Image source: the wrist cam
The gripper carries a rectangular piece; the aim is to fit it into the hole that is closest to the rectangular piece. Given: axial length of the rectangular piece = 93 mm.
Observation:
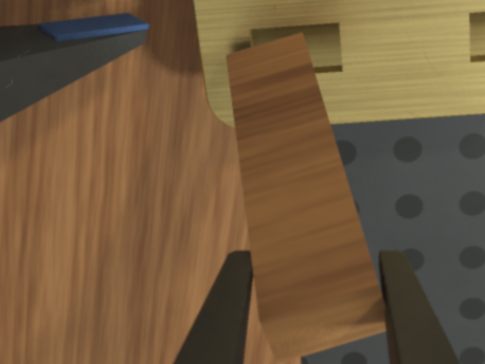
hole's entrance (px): (296, 50)
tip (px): (269, 61)
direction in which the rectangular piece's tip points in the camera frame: [-0.15, -0.48, 0.87]
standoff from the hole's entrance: 2.3 mm
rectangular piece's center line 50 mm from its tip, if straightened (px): (255, 149)
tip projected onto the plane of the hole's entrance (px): (270, 57)
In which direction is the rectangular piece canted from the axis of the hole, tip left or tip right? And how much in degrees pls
left, 10°
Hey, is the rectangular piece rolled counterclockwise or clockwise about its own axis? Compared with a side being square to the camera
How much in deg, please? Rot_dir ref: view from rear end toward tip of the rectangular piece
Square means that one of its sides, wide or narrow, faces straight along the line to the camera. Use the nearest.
counterclockwise, 5°
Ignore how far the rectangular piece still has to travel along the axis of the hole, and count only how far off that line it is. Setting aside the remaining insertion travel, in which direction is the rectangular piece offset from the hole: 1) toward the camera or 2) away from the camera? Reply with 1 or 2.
2
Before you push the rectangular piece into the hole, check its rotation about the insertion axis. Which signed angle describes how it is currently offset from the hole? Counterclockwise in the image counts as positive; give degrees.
+10°
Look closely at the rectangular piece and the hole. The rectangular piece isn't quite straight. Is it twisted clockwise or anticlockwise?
anticlockwise
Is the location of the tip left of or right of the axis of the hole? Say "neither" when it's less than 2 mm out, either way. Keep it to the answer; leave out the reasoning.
left
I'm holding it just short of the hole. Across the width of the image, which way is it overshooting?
To the left.
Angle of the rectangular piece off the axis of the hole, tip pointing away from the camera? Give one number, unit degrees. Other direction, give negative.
-6
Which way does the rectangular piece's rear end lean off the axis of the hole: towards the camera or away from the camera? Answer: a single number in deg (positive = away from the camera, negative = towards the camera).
6
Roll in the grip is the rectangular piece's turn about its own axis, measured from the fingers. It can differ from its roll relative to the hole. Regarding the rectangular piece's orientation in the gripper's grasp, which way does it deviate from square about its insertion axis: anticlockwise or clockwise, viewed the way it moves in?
Anticlockwise
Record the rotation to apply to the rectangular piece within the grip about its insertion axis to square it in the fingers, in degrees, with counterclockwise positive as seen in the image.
-14°
